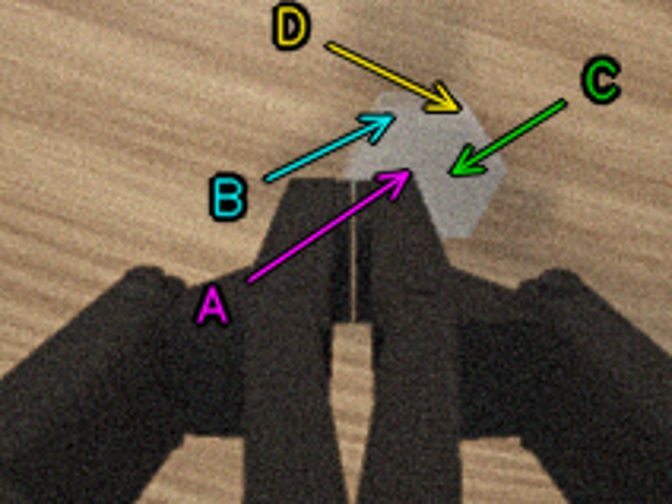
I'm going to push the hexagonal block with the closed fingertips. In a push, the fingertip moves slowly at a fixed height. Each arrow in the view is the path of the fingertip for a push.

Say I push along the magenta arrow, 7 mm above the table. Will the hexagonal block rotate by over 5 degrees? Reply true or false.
false
